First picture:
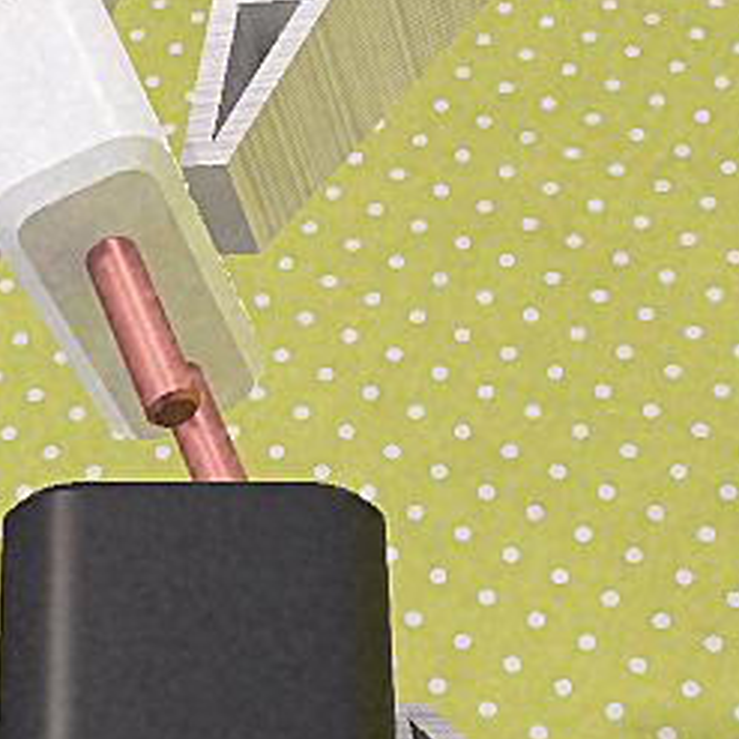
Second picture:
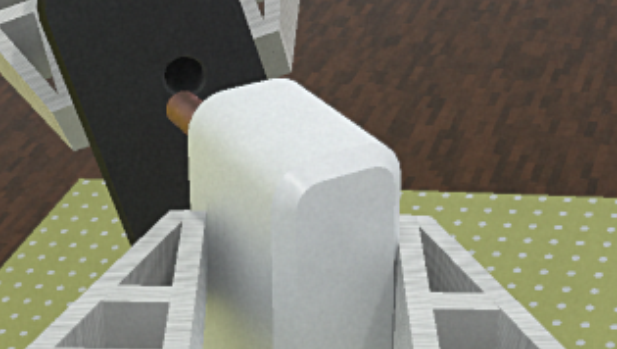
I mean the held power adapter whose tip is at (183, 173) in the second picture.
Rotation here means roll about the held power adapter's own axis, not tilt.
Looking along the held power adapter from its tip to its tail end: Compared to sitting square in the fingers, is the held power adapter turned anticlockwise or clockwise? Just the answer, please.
clockwise
